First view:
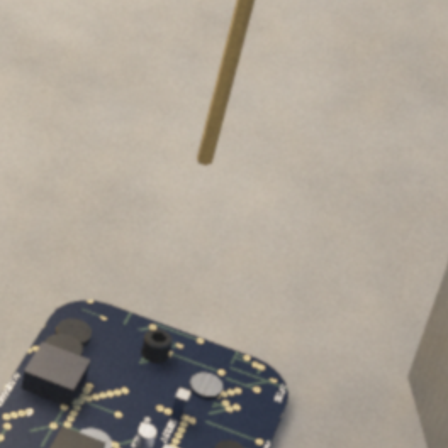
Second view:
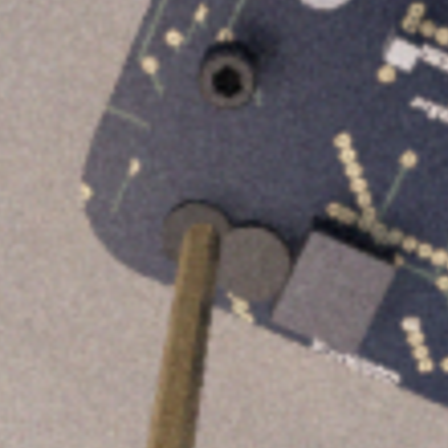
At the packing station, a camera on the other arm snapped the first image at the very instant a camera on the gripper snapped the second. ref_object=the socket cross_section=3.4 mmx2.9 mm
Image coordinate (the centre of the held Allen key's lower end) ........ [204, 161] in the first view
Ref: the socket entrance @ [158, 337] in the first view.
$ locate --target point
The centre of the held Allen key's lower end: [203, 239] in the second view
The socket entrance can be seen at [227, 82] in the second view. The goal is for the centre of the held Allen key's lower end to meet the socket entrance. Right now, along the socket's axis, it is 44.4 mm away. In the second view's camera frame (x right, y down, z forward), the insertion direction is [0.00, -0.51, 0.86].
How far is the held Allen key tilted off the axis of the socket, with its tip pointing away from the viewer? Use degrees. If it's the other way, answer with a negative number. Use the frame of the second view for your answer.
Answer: 0
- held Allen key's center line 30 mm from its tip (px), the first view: [241, 15]
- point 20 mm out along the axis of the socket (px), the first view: [178, 263]
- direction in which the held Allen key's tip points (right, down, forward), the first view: [-0.08, 0.69, 0.72]
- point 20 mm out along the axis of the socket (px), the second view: [217, 145]
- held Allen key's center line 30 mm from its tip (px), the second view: [178, 391]
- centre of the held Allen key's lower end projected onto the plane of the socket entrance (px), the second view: [227, 82]
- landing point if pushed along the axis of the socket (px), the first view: [158, 337]

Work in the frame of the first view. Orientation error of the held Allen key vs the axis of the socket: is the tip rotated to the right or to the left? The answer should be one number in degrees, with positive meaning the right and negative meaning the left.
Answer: 0
